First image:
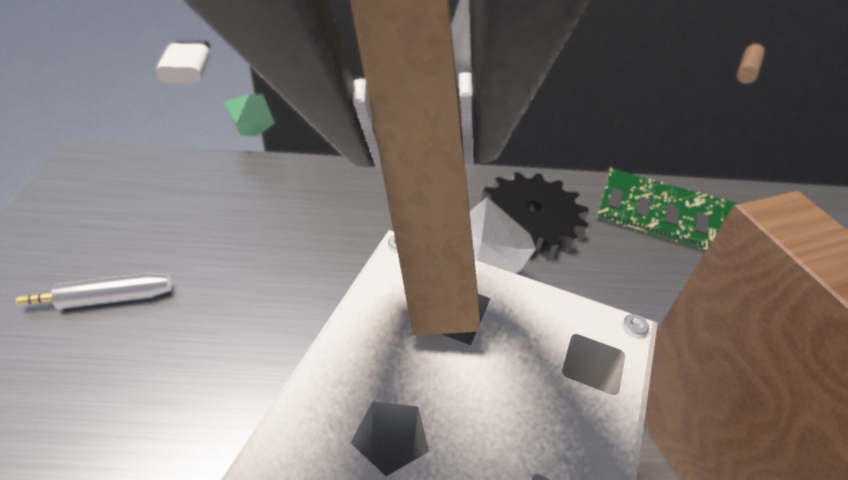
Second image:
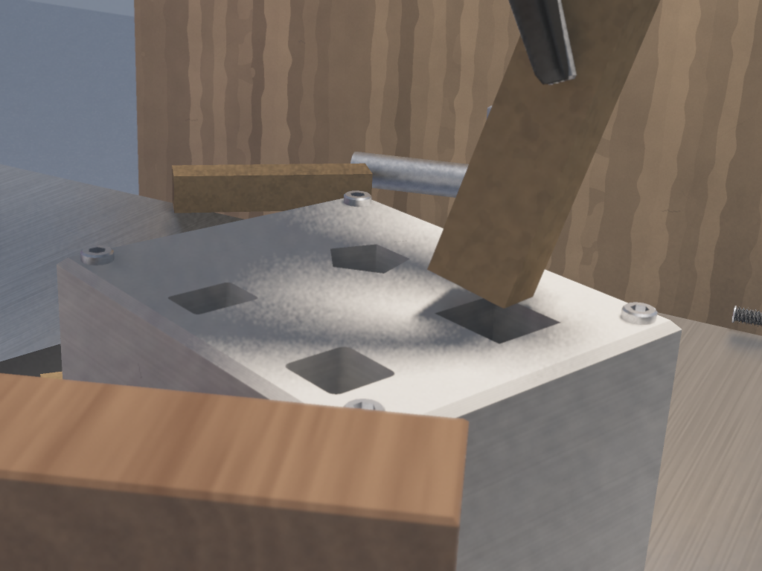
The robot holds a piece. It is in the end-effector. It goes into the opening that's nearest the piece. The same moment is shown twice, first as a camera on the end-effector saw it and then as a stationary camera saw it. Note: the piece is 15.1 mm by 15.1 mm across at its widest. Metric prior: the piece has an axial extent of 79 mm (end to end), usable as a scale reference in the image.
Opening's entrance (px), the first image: (451, 309)
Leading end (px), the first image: (446, 311)
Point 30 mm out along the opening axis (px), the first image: (465, 221)
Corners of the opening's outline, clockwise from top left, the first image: (434, 277), (490, 298), (470, 345), (409, 322)
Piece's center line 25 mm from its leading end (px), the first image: (433, 219)
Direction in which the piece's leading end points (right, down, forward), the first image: [0.13, 0.85, 0.51]
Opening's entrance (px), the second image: (497, 317)
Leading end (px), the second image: (481, 283)
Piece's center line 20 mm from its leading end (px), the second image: (524, 177)
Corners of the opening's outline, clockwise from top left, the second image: (434, 313), (496, 294), (561, 322), (499, 344)
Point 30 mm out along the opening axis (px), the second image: (513, 149)
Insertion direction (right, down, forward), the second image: [-0.05, 0.93, 0.37]
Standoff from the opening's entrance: 0.49 cm
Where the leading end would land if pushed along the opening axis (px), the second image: (478, 309)
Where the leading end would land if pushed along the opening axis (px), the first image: (444, 323)

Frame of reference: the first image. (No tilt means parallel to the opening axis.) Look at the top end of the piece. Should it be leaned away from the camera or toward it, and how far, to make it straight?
Toward the camera, 12 degrees

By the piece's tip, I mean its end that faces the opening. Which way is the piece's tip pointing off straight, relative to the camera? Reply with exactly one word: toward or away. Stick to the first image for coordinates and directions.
toward

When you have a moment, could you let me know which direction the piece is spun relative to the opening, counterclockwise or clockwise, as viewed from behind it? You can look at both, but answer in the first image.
Counterclockwise

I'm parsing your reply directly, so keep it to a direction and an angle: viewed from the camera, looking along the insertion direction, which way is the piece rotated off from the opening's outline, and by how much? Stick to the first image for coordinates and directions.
counterclockwise 21°

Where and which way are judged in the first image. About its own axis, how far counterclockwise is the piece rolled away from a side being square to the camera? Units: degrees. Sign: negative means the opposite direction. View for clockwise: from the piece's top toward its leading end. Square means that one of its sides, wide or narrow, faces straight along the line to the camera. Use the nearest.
-6

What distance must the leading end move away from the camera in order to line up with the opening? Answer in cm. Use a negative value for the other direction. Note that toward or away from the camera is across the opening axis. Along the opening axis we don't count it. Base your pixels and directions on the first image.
0.44

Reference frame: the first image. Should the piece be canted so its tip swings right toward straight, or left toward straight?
Left

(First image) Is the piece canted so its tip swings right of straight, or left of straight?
Right

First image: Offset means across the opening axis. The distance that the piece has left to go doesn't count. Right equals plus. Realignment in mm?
1.1 mm

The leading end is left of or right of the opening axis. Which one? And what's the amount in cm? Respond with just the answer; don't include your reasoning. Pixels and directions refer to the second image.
0.34 cm left
